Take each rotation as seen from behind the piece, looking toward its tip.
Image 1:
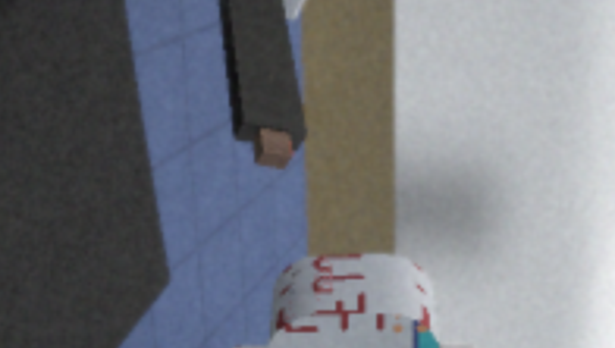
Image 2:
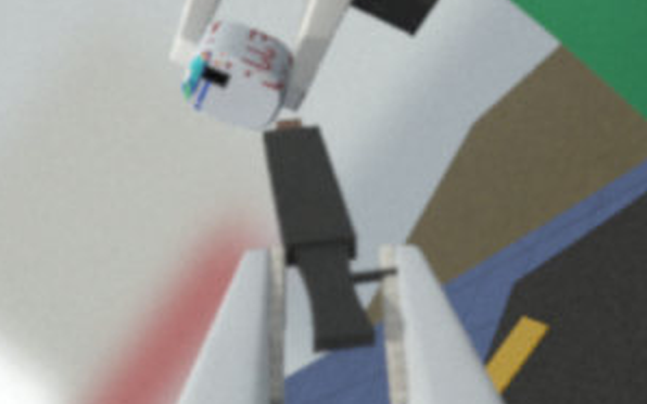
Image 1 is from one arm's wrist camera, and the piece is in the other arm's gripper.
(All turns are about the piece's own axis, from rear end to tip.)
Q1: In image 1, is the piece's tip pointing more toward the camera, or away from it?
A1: toward
